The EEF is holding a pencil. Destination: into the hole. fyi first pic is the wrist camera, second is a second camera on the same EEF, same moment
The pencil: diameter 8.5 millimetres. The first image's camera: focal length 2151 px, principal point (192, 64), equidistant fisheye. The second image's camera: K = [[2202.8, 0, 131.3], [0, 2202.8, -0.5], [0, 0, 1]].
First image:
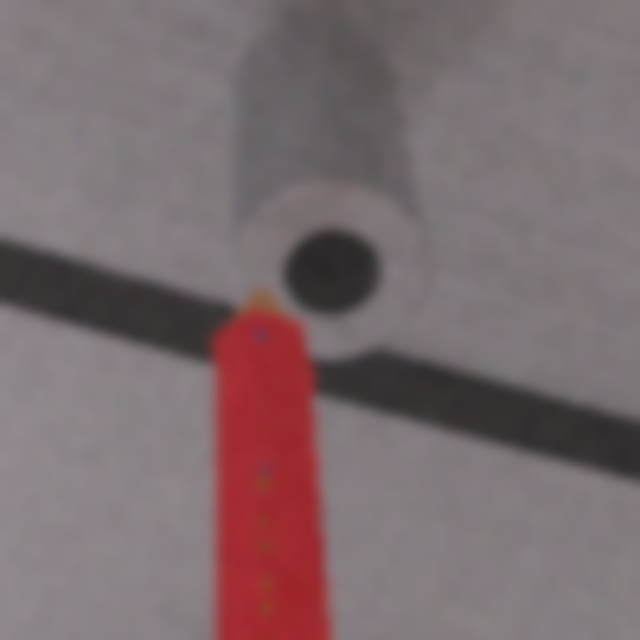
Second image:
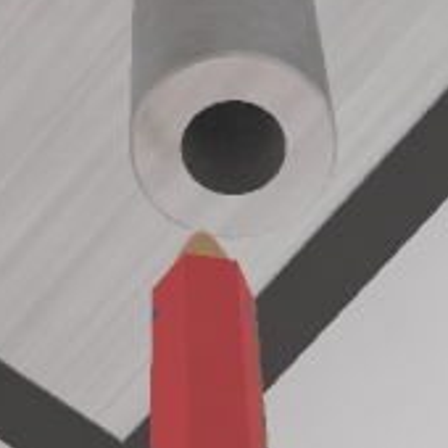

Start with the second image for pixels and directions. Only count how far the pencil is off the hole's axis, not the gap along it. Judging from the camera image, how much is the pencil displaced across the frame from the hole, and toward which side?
3 mm toward the left

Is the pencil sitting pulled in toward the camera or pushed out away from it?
Pushed out away from the camera, 6 mm.

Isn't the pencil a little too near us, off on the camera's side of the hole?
No

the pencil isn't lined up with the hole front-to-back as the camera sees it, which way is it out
back, away from the camera
